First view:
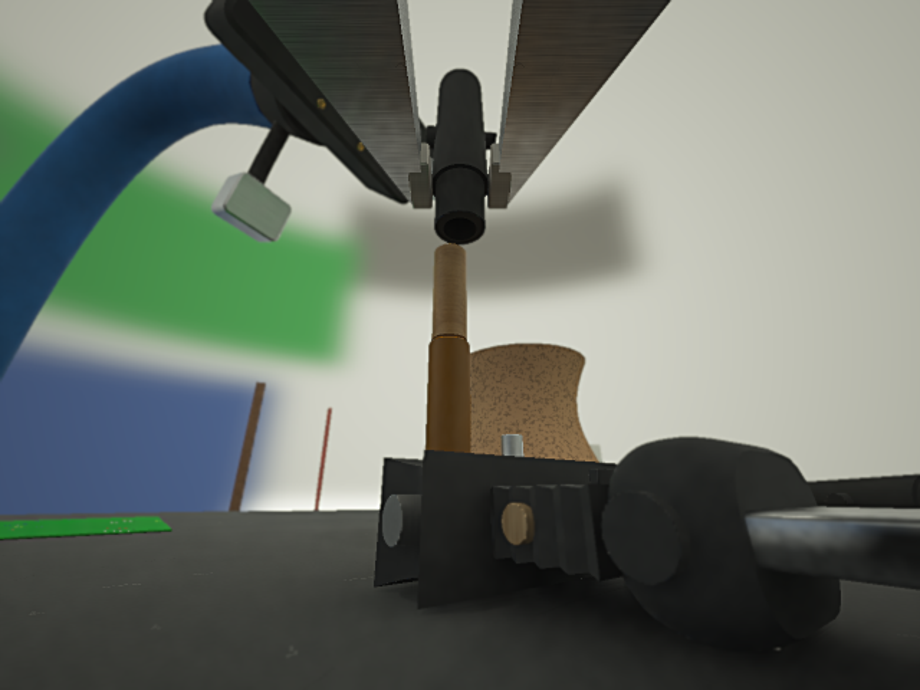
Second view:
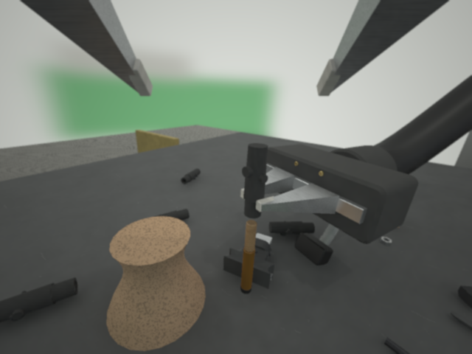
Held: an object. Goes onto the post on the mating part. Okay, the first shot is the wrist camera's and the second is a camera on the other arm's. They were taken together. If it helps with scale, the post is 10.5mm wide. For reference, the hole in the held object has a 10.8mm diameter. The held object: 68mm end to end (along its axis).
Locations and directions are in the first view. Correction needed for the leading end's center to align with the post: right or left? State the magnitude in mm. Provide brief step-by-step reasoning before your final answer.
Leading end at (459, 229), post at (450, 251)
Gap along the axis ≈ 7.1 mm
Pushed straight on, it lands at (459, 247)
Its miss has a component of 9.5 px right
Scale that way ≈ 3.11 px/mm
Offset = 9.5 / 3.11 = 3.1 mm
Answer: left, 3.1 mm
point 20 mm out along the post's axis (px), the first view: (450, 203)
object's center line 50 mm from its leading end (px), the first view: (460, 122)
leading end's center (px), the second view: (252, 213)
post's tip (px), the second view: (251, 222)
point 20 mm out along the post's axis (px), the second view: (253, 204)
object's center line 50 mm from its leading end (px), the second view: (256, 165)
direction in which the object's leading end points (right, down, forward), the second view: [-0.04, 0.93, 0.36]
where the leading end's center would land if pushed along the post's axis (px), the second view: (251, 220)
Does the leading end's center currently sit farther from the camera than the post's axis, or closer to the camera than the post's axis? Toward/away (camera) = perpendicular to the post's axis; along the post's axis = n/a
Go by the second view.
farther
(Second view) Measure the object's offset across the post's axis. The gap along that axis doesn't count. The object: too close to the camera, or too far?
Too far
